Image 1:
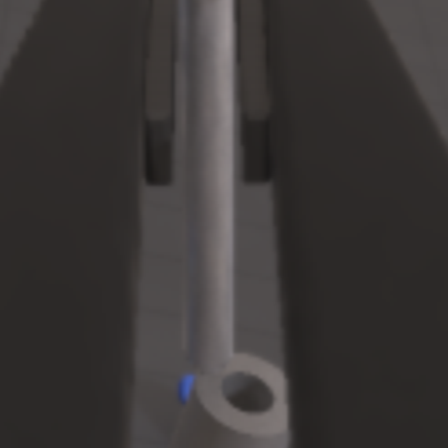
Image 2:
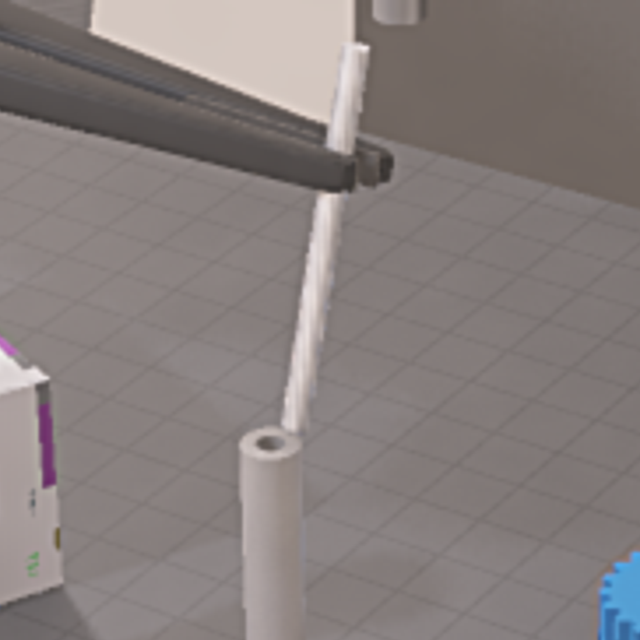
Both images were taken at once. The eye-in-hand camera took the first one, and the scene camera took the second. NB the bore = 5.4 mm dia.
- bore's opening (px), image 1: (247, 392)
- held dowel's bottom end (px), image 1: (209, 366)
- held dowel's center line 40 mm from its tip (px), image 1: (206, 7)
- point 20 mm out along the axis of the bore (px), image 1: (308, 229)
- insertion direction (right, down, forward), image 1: [-0.28, 0.89, 0.37]
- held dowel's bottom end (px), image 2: (293, 435)
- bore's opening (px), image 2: (270, 443)
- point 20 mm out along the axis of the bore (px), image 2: (267, 342)
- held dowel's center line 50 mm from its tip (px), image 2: (338, 155)
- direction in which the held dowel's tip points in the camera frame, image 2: [-0.14, 0.91, 0.40]
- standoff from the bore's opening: 0.3 mm
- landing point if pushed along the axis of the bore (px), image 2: (293, 437)
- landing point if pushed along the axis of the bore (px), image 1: (208, 369)
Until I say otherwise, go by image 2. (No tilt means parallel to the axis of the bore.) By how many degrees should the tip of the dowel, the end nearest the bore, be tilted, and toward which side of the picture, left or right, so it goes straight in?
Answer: 10° to the right
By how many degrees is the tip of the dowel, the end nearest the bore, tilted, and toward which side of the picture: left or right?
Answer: 10° to the left
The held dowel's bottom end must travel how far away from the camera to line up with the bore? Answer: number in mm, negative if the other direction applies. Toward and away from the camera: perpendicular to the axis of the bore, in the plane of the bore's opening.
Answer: -1.9
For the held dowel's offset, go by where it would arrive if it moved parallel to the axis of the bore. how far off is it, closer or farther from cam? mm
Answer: farther, 1.9 mm
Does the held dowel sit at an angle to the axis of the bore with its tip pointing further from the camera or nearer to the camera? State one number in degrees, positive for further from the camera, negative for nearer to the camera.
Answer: -13
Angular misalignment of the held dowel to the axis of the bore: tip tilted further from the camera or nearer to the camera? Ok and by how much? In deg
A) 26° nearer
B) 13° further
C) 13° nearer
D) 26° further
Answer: C
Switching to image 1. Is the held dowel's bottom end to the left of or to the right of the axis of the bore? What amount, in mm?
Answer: left, 4.3 mm
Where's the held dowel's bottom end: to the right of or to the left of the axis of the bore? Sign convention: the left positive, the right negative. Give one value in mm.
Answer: 4.3
